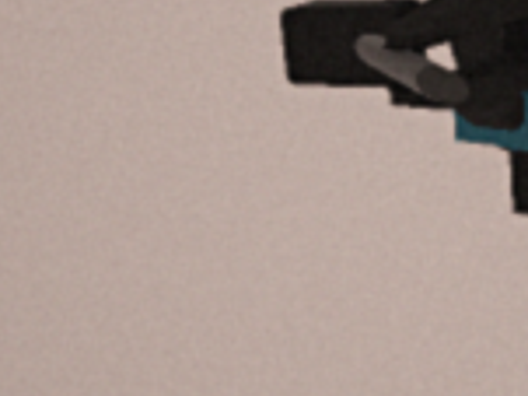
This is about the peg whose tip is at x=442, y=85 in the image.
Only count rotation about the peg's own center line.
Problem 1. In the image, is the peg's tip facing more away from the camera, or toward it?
toward
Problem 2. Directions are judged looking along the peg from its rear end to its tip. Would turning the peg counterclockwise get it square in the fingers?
no
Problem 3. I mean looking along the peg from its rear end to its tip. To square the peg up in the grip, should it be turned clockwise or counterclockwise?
clockwise
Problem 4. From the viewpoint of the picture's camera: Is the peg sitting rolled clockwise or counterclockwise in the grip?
clockwise
